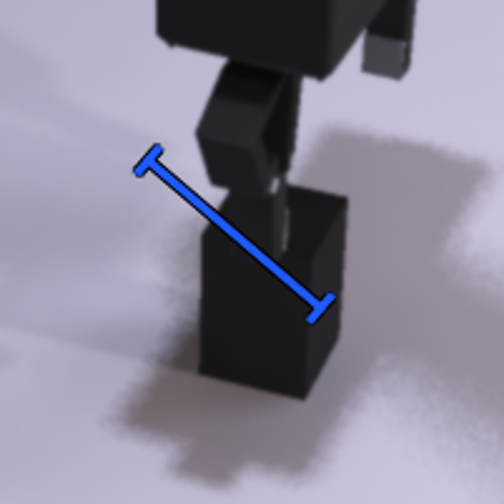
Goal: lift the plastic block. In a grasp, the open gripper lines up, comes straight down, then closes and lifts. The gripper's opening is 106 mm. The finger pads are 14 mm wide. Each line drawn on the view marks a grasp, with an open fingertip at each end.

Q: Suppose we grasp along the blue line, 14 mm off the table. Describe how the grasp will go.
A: A finger hits the plastic block on the way in.
